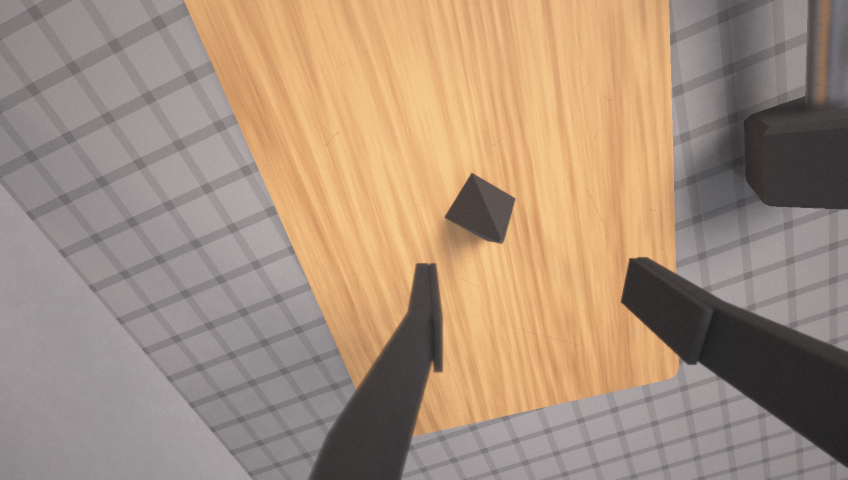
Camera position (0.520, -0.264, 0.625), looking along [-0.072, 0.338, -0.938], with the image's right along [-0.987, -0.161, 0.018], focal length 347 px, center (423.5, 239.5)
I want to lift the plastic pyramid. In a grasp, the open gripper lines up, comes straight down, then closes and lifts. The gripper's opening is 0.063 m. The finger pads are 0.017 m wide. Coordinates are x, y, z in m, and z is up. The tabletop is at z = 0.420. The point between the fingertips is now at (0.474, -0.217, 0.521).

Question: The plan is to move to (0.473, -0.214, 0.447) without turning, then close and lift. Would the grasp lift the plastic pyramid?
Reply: Yes
